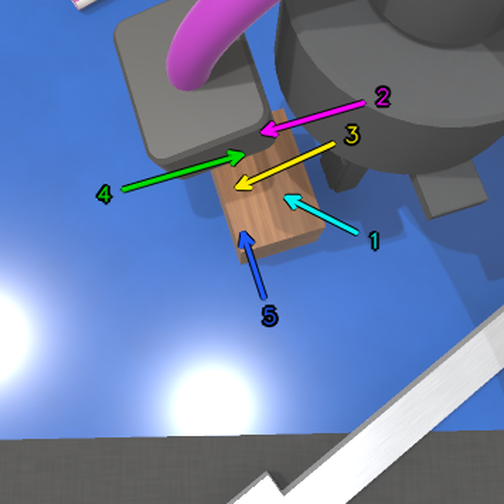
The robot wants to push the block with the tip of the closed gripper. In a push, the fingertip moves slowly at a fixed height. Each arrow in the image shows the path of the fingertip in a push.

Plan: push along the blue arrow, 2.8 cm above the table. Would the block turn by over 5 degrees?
Yes.
